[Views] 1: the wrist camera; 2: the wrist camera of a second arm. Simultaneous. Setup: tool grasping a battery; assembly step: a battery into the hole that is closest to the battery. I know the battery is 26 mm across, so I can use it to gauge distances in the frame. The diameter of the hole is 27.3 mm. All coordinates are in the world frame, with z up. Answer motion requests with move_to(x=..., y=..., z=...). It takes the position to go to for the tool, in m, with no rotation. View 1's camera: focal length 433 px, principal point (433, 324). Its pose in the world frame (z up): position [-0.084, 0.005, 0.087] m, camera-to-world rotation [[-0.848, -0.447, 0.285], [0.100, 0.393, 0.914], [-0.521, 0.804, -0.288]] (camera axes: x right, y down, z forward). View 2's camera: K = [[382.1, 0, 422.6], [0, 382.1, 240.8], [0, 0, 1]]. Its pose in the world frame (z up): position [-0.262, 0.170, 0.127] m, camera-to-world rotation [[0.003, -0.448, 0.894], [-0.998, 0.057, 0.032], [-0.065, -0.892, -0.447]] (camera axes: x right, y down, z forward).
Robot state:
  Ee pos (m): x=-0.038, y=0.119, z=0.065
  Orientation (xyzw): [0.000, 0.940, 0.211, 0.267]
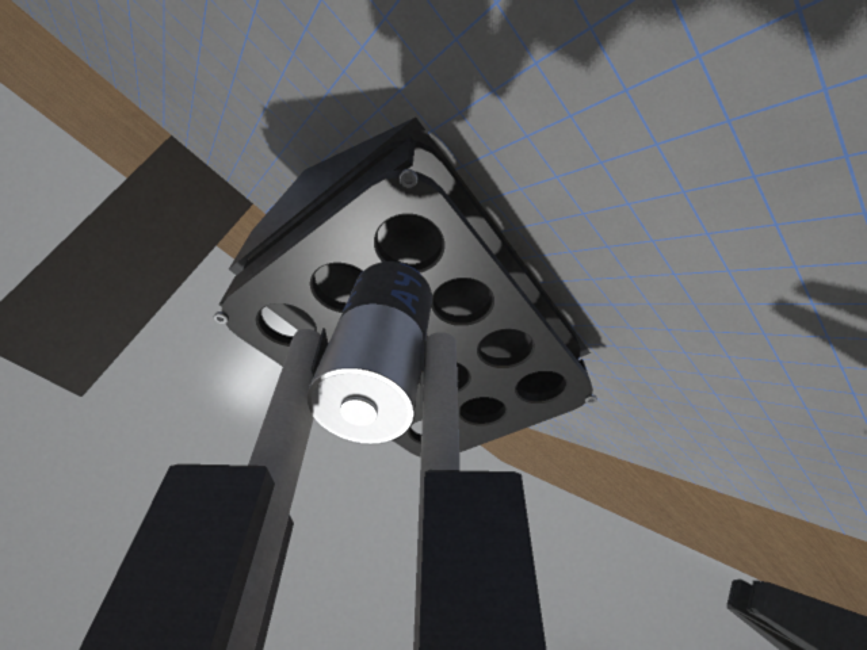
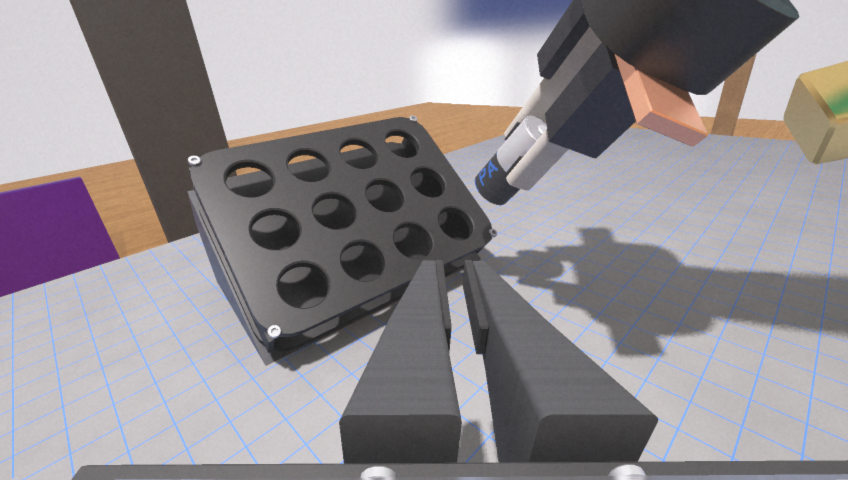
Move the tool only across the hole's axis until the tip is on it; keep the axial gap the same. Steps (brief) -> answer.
Now at x=-0.038, y=0.119, z=0.065
Move by x=-0.003, y=0.006, z=0.001
x: -0.038 - 0.003 = -0.041
y: 0.119 + 0.006 = 0.125
z: 0.065 + 0.001 = 0.066
Answer: move_to(x=-0.041, y=0.125, z=0.066)
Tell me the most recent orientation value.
[0.000, 0.940, 0.211, 0.267]
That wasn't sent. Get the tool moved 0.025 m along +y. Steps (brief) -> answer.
Now at x=-0.038, y=0.119, z=0.065
Move by x=0.000, y=0.025, z=0.000
x: -0.038 + 0.000 = -0.038
y: 0.119 + 0.025 = 0.144
z: 0.065 + 0.000 = 0.065
Answer: move_to(x=-0.038, y=0.144, z=0.065)
